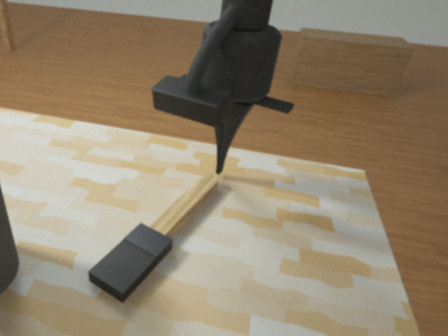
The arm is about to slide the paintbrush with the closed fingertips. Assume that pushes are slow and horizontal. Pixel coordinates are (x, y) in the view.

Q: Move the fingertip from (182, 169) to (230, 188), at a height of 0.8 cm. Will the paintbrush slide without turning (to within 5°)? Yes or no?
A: No
